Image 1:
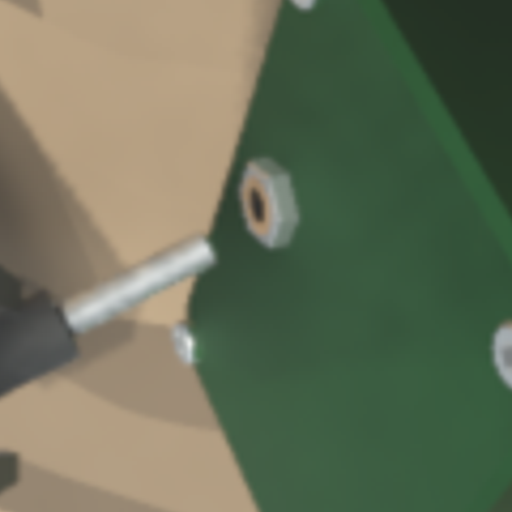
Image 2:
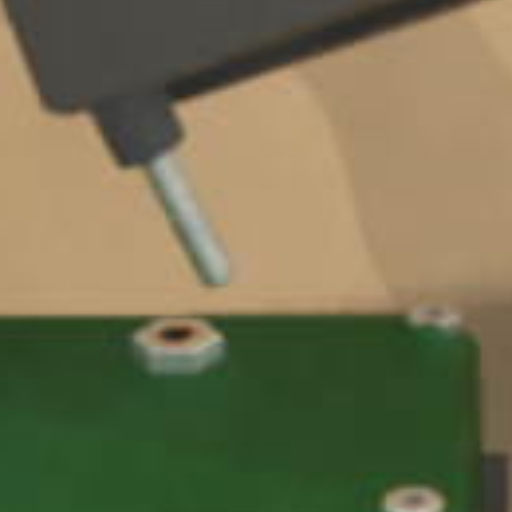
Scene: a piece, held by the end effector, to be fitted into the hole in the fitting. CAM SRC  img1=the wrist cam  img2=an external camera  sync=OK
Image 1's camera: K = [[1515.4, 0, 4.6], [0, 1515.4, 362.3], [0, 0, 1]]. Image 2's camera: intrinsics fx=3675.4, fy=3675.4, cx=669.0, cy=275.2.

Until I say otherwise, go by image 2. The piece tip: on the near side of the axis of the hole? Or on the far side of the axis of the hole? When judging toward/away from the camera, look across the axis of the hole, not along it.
Near side

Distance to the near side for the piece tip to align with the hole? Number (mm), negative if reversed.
-8

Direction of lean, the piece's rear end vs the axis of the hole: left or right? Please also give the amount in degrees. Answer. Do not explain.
Left, 22°

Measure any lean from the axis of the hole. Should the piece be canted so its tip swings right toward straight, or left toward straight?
Left

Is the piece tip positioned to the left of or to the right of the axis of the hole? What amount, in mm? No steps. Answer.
Right, 5 mm

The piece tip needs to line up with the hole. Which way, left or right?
Left

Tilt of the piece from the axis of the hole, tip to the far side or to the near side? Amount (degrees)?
Far side, 1°

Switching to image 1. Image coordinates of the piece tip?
[211, 244]

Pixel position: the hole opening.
[257, 205]

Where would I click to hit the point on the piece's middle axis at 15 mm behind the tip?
[88, 309]

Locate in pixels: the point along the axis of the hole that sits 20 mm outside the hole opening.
[95, 243]

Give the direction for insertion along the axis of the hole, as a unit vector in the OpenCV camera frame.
[0.95, -0.23, 0.21]

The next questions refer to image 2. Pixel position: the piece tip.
[220, 281]

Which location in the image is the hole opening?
[176, 334]

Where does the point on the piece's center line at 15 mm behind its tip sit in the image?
[162, 169]

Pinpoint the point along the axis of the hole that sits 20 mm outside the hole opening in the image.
[165, 173]

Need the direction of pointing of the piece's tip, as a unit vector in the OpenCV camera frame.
[0.37, 0.82, 0.44]

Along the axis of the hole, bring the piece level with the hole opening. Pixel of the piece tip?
[225, 363]

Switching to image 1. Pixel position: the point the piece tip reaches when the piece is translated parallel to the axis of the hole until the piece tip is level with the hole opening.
[296, 224]

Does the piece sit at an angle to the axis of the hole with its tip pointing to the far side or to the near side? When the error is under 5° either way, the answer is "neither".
Near side
